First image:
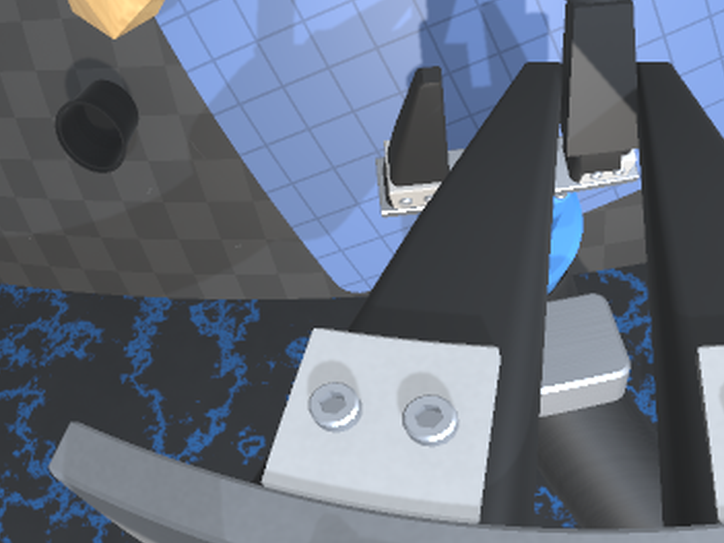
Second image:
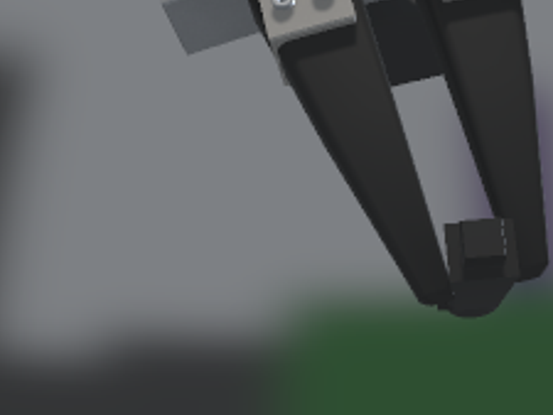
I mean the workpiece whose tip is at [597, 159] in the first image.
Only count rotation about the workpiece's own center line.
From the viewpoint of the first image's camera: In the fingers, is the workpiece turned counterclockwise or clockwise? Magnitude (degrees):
counterclockwise, 11 degrees

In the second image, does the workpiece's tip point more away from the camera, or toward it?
toward

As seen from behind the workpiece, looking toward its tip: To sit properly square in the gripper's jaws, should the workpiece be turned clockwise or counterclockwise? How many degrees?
clockwise, 11 degrees

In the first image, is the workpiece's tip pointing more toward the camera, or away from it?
away

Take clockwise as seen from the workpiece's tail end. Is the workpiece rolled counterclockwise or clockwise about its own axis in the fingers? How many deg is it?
counterclockwise, 11 degrees
